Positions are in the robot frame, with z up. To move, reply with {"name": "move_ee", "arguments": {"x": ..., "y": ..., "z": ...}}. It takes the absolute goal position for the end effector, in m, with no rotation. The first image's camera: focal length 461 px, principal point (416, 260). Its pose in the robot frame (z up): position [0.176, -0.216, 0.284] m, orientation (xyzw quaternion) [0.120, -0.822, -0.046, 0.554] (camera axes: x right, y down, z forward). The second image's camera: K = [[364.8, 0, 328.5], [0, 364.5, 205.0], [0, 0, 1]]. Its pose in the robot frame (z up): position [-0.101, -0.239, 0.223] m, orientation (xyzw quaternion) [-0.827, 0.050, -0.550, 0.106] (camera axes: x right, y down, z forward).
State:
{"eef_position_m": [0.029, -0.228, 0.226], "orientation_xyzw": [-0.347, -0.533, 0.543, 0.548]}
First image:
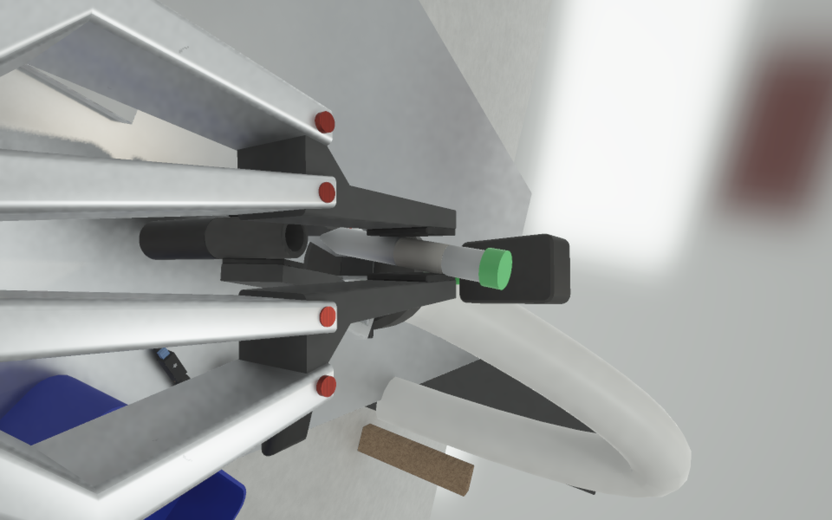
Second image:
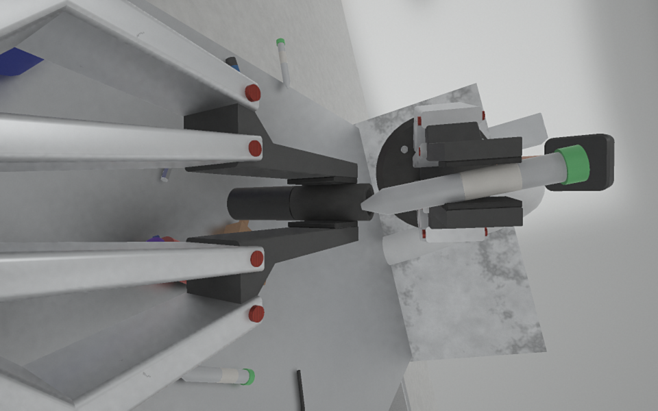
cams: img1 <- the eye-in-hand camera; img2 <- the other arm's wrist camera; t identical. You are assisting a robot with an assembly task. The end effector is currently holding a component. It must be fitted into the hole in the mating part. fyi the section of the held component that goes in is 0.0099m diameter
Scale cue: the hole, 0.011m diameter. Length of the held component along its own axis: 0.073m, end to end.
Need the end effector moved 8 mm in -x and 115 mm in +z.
{"name": "move_ee", "arguments": {"x": 0.021, "y": -0.228, "z": 0.341}}

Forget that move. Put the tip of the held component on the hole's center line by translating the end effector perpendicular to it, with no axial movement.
{"name": "move_ee", "arguments": {"x": 0.044, "y": -0.226, "z": 0.227}}

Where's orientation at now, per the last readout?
[-0.347, -0.533, 0.543, 0.548]
